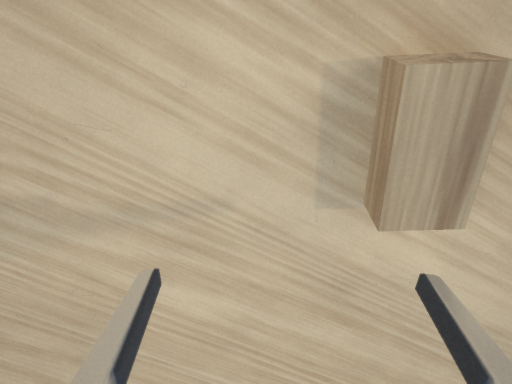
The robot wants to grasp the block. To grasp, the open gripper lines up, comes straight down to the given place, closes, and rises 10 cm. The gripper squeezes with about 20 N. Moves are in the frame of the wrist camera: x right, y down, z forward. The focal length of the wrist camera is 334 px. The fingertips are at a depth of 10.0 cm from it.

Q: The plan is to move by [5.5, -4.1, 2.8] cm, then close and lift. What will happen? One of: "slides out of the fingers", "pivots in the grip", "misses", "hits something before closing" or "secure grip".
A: secure grip
